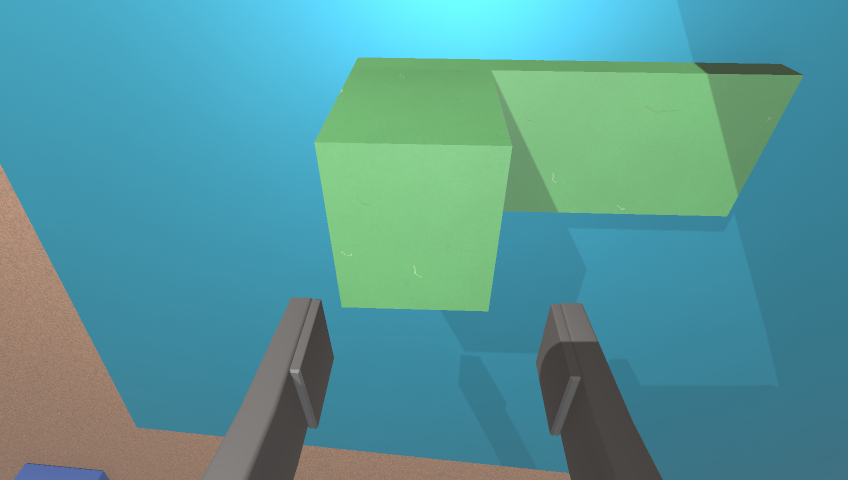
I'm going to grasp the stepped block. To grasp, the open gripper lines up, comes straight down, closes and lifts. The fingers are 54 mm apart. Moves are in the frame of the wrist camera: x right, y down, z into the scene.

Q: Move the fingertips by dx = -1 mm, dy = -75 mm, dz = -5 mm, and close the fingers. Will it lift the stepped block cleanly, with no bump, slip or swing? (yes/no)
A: no

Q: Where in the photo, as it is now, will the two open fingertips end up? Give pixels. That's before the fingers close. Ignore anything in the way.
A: (318, 21) and (543, 22)

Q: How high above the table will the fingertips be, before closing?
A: 26 mm
